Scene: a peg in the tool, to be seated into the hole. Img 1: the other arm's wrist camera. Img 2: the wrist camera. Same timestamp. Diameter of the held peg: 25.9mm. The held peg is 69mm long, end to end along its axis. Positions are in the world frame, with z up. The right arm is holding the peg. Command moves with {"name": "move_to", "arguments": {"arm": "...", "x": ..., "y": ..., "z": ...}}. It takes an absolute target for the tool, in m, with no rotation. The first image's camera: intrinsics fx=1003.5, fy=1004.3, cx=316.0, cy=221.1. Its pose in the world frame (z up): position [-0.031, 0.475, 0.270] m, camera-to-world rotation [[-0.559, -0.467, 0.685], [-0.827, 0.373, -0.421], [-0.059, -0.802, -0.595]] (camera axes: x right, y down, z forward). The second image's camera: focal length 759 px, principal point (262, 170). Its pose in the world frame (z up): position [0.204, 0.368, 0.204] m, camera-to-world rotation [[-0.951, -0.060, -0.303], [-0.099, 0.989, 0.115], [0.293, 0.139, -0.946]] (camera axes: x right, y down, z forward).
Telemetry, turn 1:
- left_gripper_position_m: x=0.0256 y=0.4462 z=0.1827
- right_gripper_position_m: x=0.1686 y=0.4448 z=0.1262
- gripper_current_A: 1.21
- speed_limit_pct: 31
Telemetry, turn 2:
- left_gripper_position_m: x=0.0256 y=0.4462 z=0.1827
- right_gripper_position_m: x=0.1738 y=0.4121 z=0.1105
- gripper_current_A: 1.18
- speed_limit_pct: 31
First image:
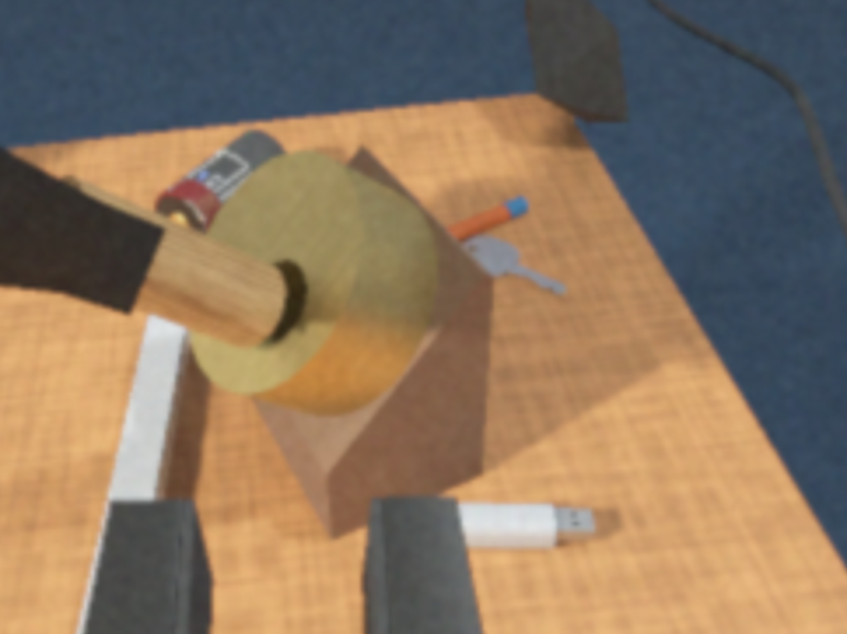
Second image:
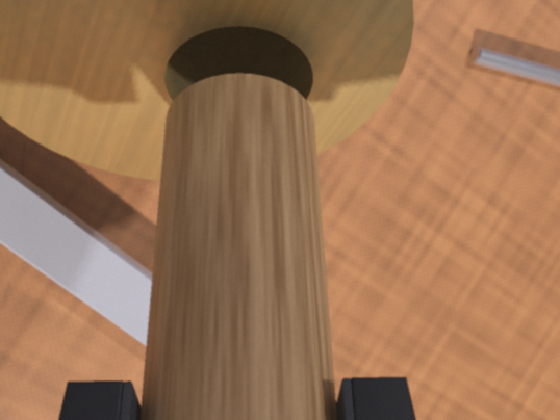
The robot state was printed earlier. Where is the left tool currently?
x=0.0256 y=0.4462 z=0.1827
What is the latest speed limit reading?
31%
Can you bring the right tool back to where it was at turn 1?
{"name": "move_to", "arguments": {"arm": "right", "x": 0.1686, "y": 0.4448, "z": 0.1262}}
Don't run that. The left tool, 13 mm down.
{"name": "move_to", "arguments": {"arm": "left", "x": 0.0256, "y": 0.4462, "z": 0.1697}}
